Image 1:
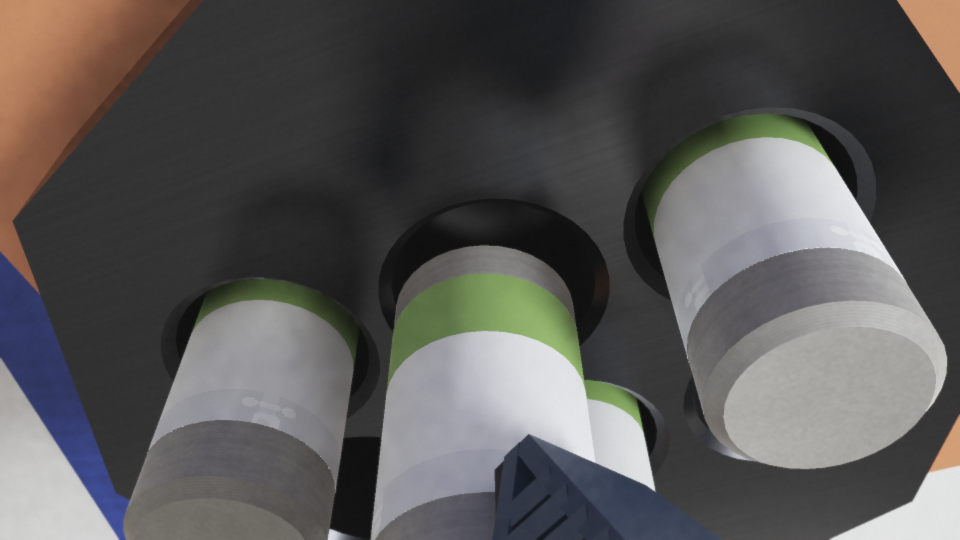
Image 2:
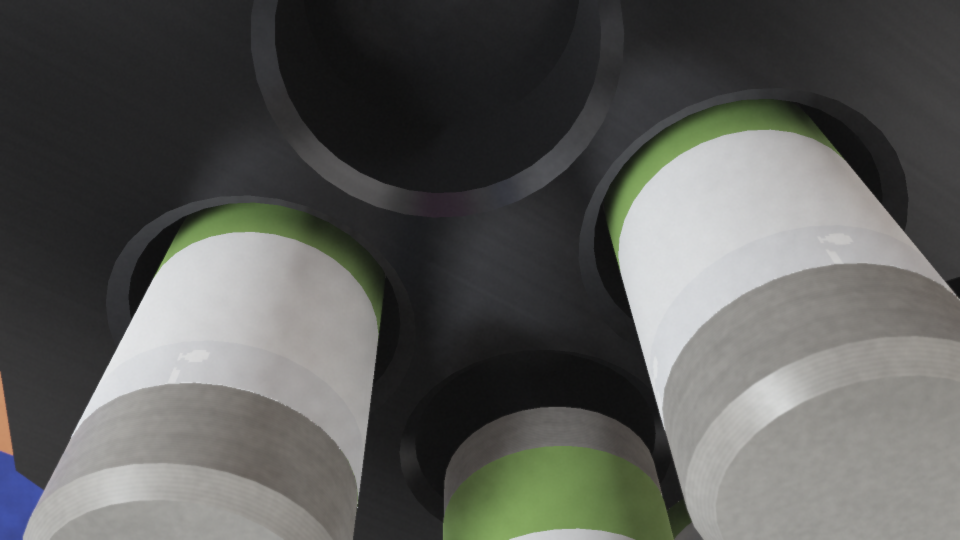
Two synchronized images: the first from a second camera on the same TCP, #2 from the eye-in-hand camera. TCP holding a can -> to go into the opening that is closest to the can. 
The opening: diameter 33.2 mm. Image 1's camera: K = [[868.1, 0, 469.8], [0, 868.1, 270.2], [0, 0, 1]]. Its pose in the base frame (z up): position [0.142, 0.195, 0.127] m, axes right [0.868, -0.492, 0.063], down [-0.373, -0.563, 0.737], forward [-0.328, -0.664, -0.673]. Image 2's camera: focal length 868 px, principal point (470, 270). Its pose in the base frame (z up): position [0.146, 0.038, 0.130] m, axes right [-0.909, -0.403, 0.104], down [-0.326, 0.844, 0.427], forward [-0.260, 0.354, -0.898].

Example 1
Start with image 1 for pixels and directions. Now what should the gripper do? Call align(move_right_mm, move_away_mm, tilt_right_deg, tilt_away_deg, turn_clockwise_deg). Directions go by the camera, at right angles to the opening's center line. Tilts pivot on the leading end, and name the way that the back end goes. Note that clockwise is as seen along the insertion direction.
align(1.5, -0.7, 0, 0, 0)

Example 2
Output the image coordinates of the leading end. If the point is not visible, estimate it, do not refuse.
(484, 308)

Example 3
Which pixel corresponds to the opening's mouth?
(493, 294)

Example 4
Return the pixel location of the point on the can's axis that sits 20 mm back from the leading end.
(485, 401)

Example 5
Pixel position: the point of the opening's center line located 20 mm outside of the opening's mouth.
(496, 384)

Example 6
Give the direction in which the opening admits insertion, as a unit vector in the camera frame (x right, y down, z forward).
[0.00, -0.62, 0.78]

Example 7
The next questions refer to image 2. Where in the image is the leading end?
(548, 473)

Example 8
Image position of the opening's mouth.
(536, 456)

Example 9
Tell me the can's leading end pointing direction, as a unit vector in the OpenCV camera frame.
[-0.01, -0.56, 0.83]

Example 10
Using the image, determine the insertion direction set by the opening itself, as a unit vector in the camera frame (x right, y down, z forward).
[-0.01, -0.56, 0.83]

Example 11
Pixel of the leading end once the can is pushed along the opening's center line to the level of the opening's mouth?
(546, 460)

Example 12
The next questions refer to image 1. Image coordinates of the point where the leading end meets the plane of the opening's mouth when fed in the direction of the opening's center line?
(484, 298)
